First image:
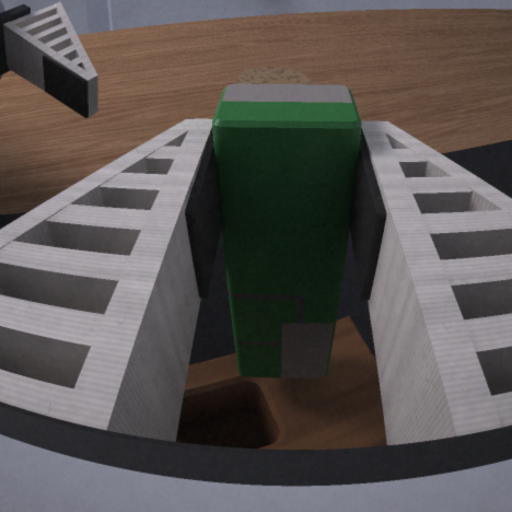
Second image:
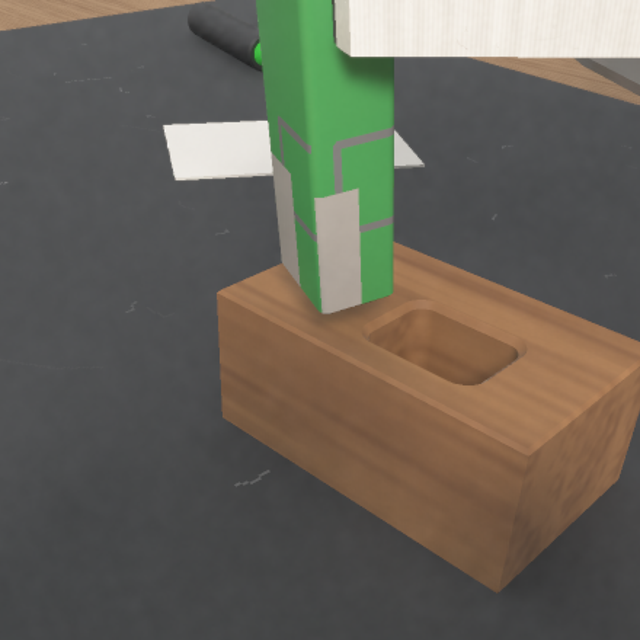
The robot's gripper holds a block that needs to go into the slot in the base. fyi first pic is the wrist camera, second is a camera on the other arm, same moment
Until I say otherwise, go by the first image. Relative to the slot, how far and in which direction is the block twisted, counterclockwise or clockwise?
It's twisted 23.6° clockwise.
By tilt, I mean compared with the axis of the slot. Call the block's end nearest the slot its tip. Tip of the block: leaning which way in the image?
Right
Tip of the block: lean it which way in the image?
Left
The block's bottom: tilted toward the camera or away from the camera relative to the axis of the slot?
Toward
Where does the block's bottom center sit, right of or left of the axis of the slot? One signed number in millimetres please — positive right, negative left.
13
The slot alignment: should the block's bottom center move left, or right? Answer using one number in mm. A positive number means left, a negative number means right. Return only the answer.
13
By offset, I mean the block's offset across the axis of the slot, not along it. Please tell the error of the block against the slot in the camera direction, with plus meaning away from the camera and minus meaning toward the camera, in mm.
+15 mm
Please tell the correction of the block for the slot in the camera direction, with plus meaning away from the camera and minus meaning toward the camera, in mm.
-15 mm
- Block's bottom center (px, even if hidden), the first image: [283, 354]
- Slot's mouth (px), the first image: [221, 421]
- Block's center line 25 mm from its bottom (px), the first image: [284, 282]
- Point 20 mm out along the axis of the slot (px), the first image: [217, 392]
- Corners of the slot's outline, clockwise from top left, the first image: [162, 400], [256, 375], [284, 438], [183, 468]
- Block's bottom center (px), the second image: [336, 278]
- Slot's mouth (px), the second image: [443, 339]
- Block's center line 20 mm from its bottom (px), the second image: [330, 171]
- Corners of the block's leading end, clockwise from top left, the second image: [284, 262], [347, 244], [391, 295], [324, 315]
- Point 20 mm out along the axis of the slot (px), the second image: [457, 231]
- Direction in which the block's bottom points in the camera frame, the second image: [0.07, 0.73, 0.68]
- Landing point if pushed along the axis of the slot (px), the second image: [334, 319]
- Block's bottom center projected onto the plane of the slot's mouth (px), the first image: [280, 367]
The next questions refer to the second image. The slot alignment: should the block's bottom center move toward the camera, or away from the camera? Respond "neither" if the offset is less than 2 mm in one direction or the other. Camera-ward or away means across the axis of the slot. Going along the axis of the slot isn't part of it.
Toward
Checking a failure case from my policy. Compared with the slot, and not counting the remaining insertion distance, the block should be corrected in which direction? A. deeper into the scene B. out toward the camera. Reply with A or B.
B
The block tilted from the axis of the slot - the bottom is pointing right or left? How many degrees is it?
4.3° right
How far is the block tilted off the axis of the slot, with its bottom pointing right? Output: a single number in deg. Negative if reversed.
4.3
